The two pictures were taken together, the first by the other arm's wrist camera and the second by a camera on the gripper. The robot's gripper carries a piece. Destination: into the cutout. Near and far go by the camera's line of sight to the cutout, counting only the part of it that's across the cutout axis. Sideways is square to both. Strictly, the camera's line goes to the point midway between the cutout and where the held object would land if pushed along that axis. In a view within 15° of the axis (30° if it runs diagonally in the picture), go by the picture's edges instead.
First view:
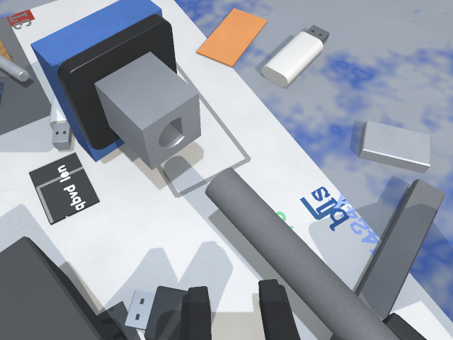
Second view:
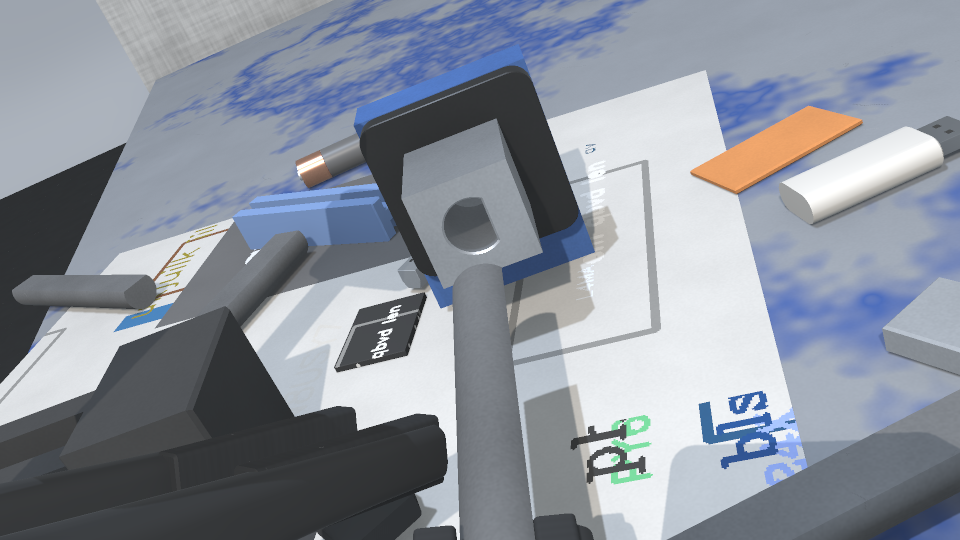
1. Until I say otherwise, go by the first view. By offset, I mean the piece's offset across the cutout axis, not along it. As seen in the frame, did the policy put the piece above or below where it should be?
Below
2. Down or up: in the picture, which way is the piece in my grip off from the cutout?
down
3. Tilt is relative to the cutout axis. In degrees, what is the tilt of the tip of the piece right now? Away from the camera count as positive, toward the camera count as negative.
-2°
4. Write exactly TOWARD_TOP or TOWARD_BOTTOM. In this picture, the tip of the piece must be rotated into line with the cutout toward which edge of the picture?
TOWARD_BOTTOM
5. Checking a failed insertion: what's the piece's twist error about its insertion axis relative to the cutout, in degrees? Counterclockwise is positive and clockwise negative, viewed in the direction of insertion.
-17°
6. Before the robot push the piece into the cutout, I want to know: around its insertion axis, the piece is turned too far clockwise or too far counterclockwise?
Too far clockwise
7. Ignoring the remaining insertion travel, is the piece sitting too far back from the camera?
Yes.
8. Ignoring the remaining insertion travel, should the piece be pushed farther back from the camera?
No.
